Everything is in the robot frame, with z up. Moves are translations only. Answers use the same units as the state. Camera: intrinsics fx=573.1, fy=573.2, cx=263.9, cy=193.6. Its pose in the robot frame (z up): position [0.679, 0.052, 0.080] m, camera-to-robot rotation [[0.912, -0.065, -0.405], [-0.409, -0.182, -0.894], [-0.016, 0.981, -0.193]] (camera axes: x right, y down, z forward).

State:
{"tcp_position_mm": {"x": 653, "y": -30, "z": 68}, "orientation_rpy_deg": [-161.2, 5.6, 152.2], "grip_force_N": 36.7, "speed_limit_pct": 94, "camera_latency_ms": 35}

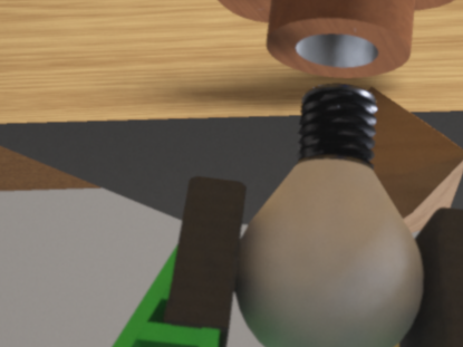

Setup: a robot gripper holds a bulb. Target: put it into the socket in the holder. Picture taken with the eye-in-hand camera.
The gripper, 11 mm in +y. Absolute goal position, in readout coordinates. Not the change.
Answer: {"x": 653, "y": -19, "z": 68}
